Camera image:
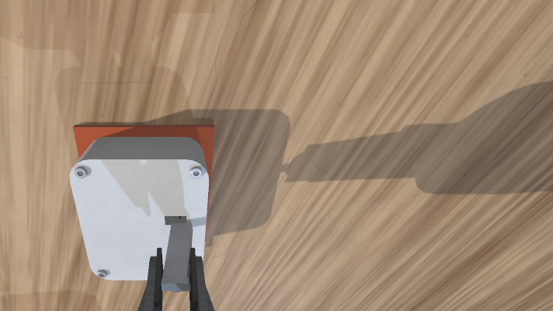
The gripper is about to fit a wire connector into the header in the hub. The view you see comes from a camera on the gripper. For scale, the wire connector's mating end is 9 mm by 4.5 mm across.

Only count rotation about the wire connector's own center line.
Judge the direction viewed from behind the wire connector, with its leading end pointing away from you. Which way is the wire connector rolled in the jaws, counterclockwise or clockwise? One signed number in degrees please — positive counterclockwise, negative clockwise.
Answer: 11
